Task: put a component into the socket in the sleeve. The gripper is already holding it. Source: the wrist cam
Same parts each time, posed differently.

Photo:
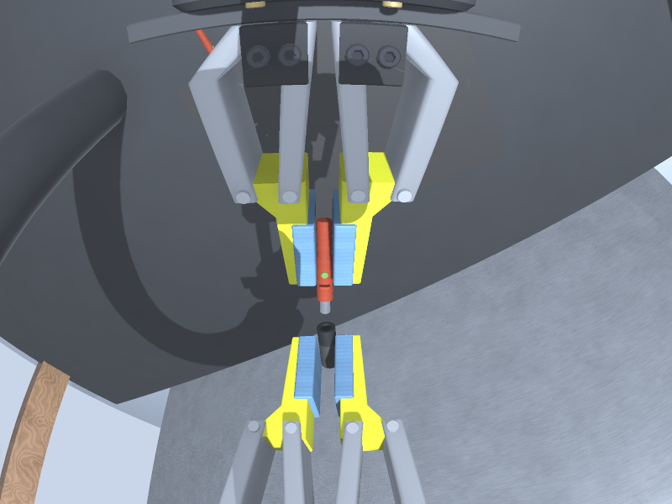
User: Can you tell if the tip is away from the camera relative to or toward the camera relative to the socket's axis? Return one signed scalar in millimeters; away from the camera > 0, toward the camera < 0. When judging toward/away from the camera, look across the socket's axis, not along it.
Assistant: 3
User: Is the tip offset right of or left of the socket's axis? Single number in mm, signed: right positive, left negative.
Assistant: 0
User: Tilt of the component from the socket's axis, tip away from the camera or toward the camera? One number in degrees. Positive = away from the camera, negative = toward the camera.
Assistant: 0
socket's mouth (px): (325, 327)
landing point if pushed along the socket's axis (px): (326, 323)
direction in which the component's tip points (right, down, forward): [0.00, 0.92, 0.39]

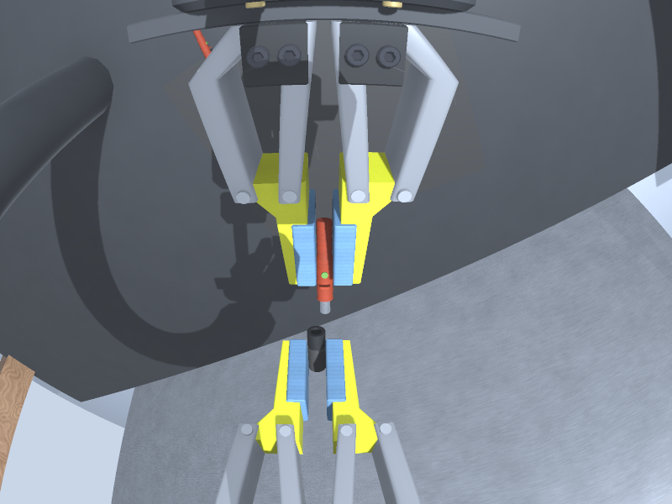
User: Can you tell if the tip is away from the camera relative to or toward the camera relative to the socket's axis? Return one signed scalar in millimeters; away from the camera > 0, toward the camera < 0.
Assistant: 3
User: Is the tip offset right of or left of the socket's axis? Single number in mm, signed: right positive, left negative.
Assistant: 4
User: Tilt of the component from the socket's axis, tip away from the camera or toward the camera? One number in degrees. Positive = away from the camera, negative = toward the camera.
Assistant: 0
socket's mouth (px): (316, 331)
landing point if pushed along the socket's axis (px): (325, 327)
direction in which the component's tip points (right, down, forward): [0.00, 0.92, 0.39]

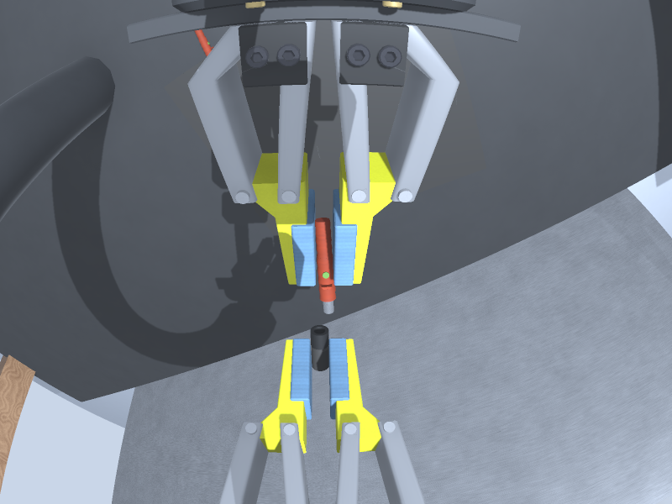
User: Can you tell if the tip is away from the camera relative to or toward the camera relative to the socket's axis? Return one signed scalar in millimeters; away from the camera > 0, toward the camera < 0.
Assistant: 2
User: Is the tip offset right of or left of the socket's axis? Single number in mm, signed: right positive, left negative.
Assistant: 5
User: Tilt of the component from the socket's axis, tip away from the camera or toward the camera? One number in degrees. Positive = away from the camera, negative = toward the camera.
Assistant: 0
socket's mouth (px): (319, 330)
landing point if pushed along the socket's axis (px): (329, 327)
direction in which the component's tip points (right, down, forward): [0.05, 0.92, 0.39]

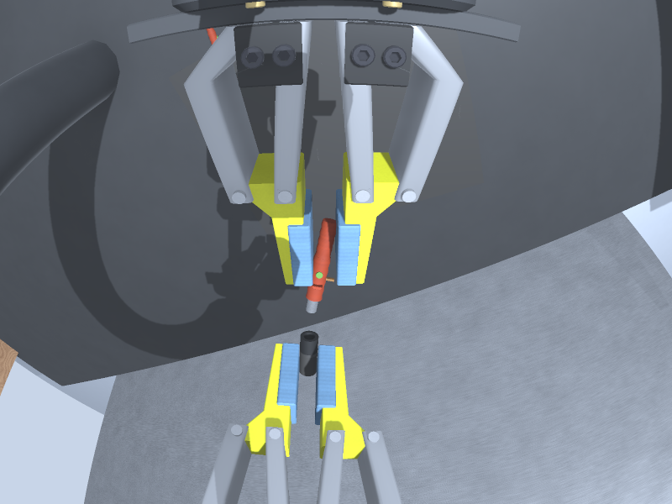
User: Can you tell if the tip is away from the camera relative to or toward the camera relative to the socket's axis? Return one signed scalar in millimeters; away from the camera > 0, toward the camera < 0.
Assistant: 3
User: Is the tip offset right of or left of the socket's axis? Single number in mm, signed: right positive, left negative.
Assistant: 0
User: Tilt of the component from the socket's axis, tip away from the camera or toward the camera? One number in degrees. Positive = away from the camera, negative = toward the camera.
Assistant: 0
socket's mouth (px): (309, 336)
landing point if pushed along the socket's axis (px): (309, 332)
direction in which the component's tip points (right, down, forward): [-0.21, 0.90, 0.37]

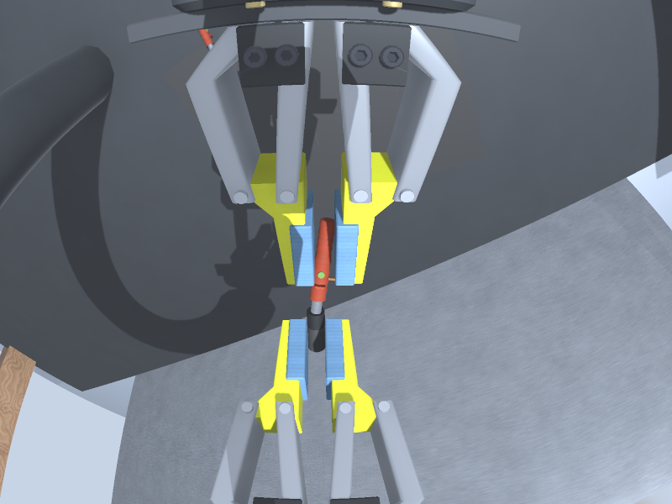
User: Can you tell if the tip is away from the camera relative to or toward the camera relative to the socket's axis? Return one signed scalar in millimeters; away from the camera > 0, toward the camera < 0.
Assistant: -4
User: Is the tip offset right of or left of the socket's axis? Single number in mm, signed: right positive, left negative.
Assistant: 0
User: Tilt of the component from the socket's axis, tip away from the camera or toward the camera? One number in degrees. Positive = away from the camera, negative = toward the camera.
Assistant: -3
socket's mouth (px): (315, 310)
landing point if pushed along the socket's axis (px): (316, 316)
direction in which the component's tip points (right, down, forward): [-0.14, 0.92, 0.36]

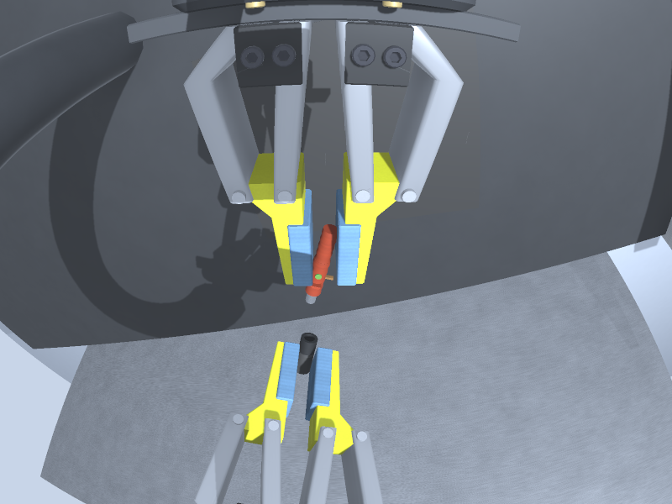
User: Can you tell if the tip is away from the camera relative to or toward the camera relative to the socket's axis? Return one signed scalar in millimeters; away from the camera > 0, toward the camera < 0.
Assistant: 1
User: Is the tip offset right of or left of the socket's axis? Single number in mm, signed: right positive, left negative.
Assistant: -4
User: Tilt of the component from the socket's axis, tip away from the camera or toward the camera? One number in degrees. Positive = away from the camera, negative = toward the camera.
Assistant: 18
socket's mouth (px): (309, 337)
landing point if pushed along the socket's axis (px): (302, 334)
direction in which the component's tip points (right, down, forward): [-0.24, 0.73, 0.64]

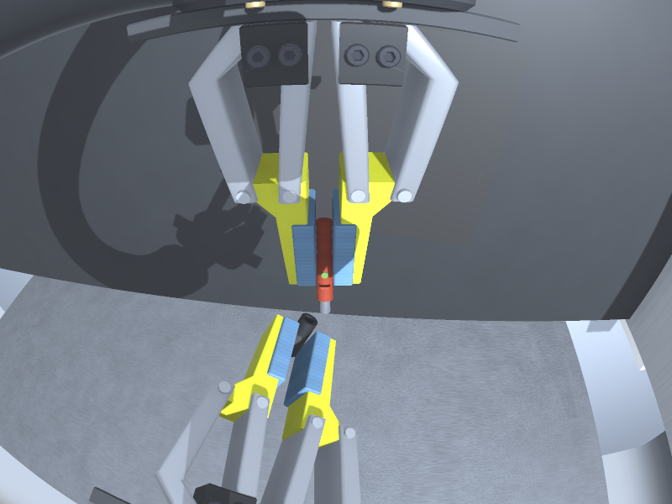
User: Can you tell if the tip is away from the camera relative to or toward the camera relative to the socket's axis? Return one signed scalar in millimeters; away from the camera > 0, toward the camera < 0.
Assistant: -1
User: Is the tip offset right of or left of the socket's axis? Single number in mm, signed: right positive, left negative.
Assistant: 4
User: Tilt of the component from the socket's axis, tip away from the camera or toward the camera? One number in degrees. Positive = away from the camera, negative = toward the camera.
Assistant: 10
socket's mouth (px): (309, 319)
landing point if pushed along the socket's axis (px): (316, 324)
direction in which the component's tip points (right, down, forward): [0.00, 0.92, 0.39]

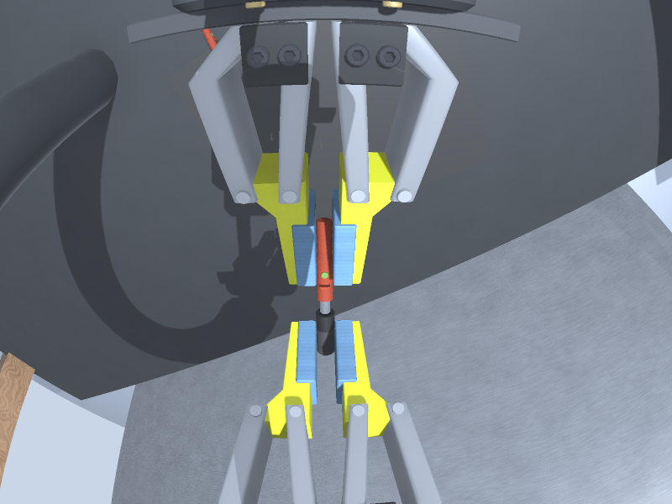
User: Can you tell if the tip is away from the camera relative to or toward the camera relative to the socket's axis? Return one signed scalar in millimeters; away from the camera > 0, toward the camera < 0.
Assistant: 0
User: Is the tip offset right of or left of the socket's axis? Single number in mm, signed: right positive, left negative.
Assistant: 0
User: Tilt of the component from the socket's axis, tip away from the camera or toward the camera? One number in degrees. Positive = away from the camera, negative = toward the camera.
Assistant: 0
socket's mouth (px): (325, 312)
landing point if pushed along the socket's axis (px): (325, 312)
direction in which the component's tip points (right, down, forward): [0.00, 0.92, 0.39]
